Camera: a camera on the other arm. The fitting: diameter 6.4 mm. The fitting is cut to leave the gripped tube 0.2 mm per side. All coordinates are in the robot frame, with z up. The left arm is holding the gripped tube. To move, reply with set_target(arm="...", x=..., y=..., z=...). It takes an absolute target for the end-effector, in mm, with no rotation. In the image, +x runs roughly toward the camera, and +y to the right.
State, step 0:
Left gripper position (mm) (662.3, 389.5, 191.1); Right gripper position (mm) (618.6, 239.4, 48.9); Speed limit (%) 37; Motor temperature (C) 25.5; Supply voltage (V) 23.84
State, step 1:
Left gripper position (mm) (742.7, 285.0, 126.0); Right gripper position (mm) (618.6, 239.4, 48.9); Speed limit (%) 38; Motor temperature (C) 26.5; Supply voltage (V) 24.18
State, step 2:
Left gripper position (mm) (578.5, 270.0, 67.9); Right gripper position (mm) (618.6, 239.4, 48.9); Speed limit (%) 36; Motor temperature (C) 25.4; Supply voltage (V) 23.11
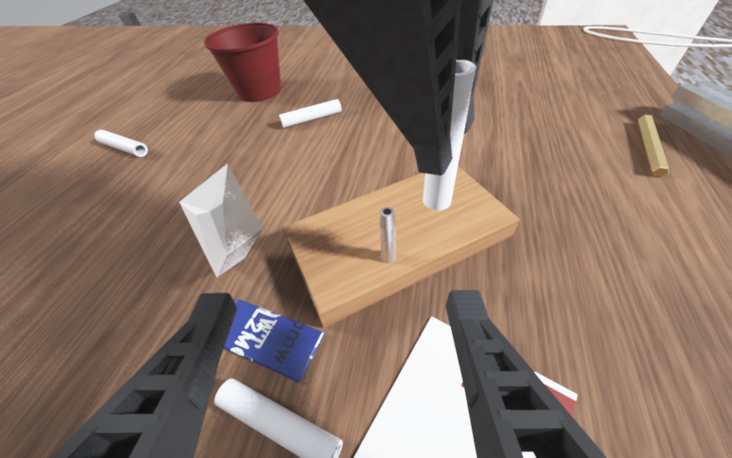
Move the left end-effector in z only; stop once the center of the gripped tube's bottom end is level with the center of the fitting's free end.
set_target(arm="left", x=578.5, y=270.0, z=63.7)
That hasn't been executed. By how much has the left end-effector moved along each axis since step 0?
(-83.8, -119.5, -123.2)
